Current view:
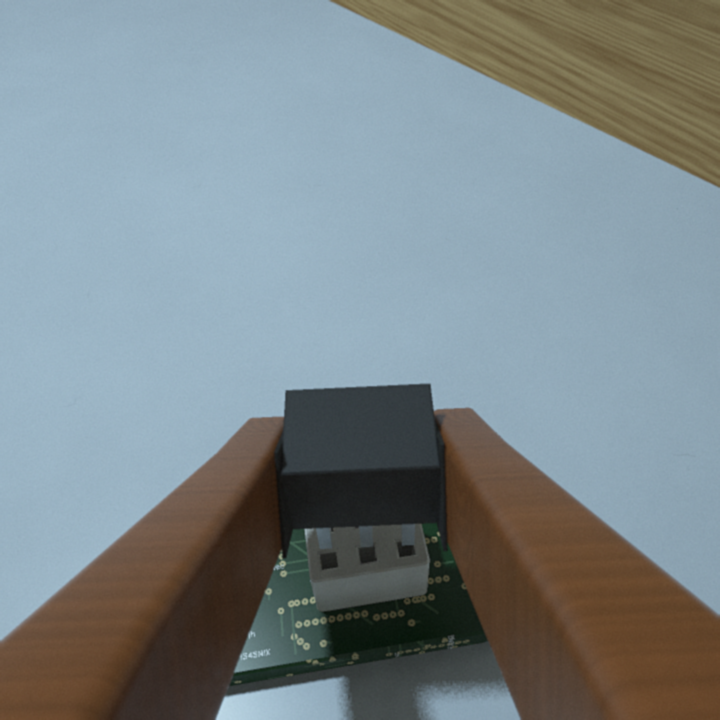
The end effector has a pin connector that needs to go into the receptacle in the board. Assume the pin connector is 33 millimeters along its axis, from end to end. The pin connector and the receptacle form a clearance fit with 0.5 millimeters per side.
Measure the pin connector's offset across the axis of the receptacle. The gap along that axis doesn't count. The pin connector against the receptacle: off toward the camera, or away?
toward the camera
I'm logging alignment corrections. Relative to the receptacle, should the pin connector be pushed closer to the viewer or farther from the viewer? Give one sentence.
It should be pushed farther from the viewer.
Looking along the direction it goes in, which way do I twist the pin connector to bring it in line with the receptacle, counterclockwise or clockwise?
Twist it 7° counterclockwise.
